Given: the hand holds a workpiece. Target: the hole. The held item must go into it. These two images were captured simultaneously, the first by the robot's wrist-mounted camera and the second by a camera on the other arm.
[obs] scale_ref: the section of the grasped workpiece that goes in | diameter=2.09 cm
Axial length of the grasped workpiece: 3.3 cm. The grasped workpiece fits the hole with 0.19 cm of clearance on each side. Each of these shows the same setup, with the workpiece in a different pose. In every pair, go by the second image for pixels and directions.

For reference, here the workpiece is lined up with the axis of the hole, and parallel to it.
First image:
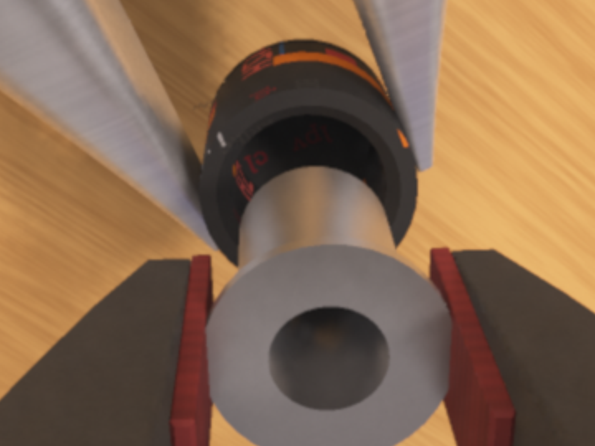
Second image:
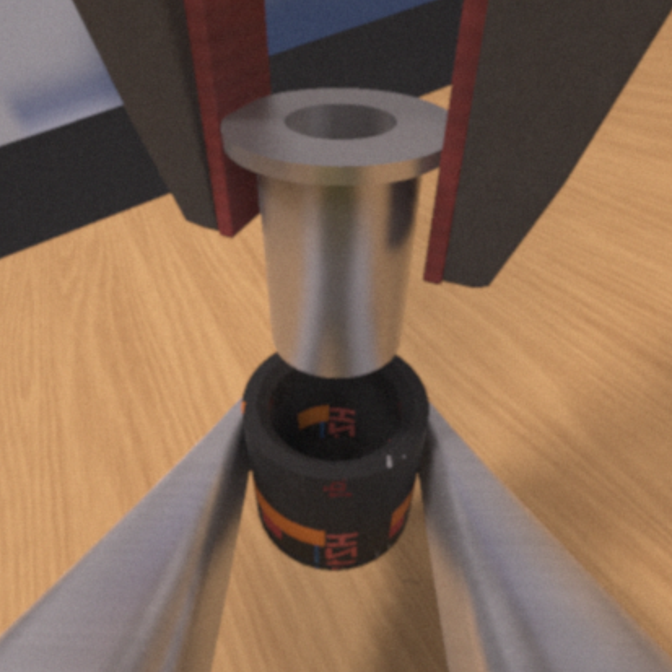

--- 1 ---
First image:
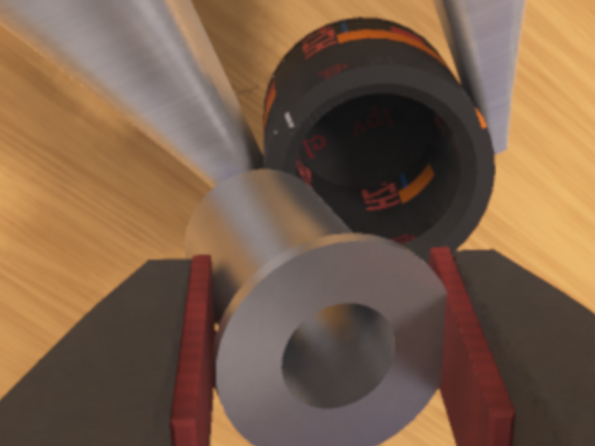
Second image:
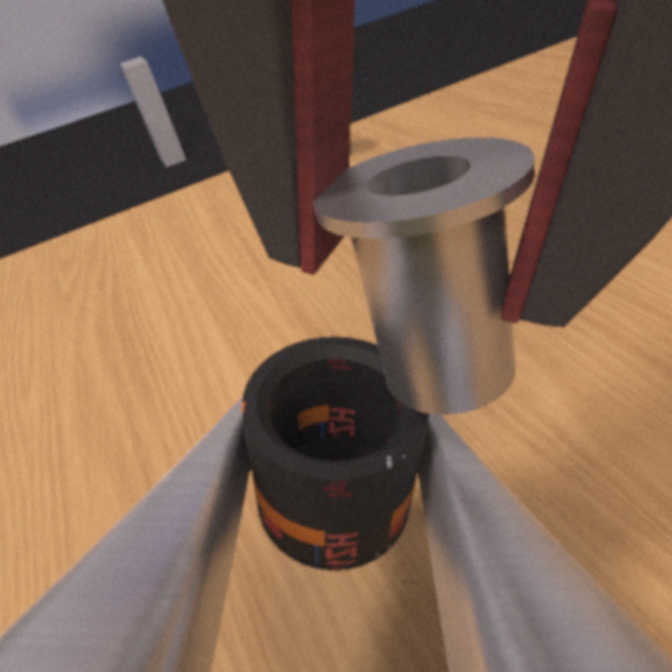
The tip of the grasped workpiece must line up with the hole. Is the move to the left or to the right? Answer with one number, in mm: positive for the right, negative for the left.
-18.7

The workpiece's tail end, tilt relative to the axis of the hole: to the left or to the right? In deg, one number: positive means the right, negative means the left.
-16

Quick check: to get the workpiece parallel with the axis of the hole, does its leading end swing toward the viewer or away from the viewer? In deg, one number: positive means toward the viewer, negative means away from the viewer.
-4

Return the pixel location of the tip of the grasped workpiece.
(448, 368)

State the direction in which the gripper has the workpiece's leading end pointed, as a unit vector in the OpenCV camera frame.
[0.25, 0.82, 0.52]

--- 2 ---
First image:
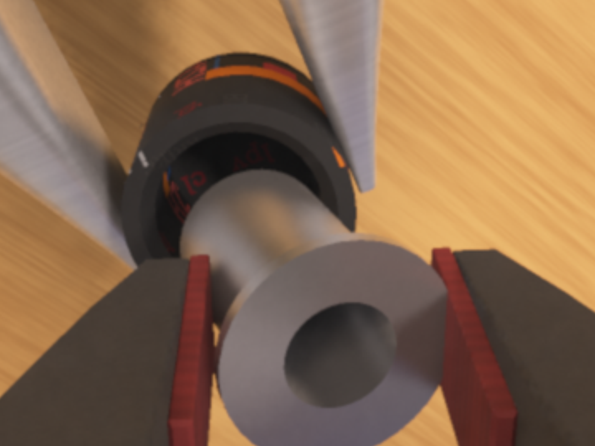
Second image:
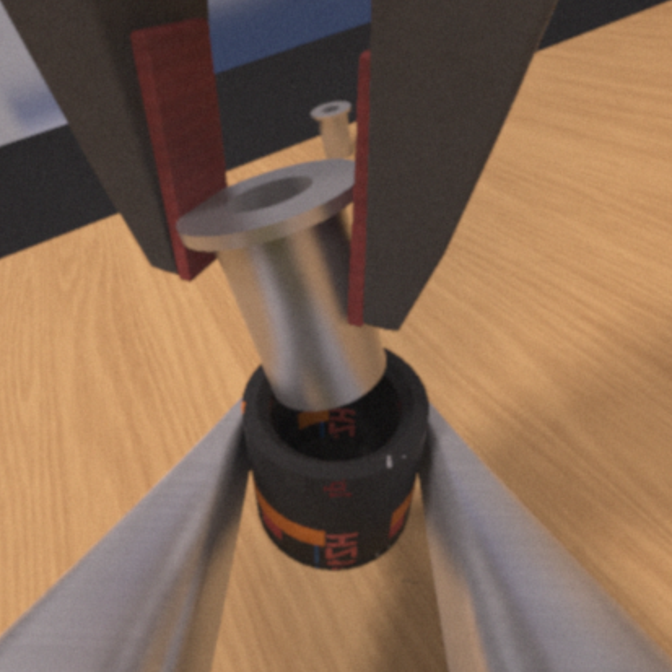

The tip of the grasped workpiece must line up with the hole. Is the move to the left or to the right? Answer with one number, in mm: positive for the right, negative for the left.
1.3

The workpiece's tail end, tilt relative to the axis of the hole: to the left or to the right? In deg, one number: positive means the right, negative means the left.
-16

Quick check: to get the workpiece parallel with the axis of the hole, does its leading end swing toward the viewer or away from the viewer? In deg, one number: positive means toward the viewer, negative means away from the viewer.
-8

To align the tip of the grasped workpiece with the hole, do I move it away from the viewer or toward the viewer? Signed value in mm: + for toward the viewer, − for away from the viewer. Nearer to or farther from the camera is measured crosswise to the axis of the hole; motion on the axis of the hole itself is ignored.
2.1

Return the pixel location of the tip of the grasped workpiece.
(328, 370)

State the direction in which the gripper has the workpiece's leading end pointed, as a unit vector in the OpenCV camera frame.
[0.27, 0.83, 0.50]

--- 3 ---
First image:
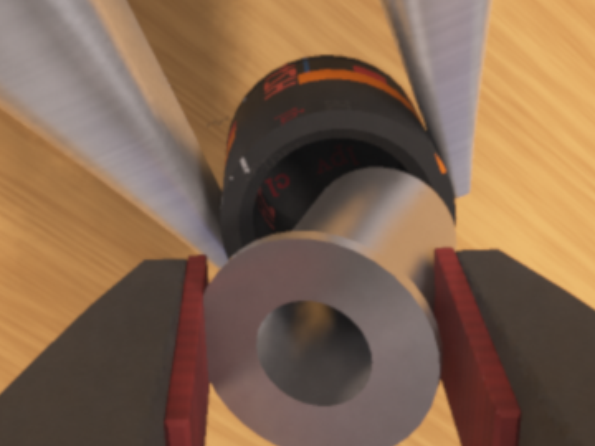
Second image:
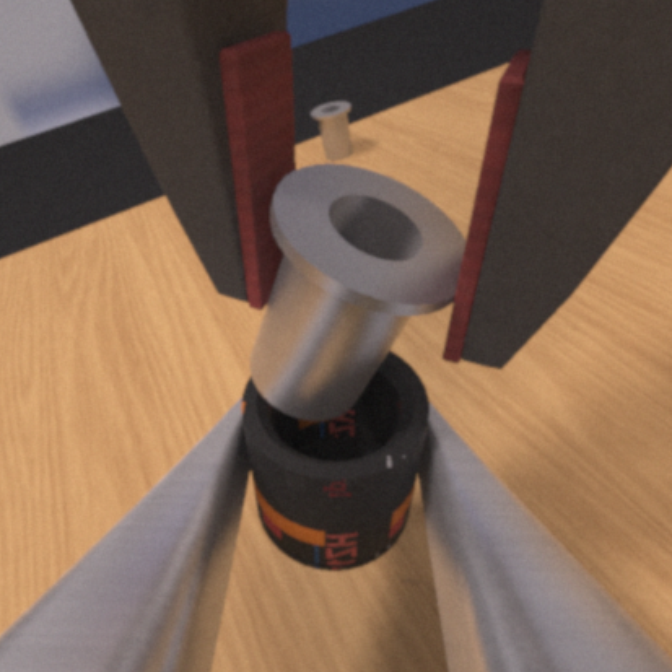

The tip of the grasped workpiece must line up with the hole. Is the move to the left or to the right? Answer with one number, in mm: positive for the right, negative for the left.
5.1

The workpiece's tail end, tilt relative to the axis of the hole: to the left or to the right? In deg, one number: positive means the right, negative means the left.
18

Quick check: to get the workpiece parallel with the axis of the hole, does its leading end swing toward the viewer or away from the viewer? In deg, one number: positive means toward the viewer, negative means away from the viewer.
8

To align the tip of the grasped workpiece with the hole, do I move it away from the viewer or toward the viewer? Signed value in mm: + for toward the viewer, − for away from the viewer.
2.7

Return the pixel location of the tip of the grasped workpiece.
(306, 369)

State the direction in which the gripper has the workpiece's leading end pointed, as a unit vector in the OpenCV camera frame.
[-0.31, 0.65, 0.70]
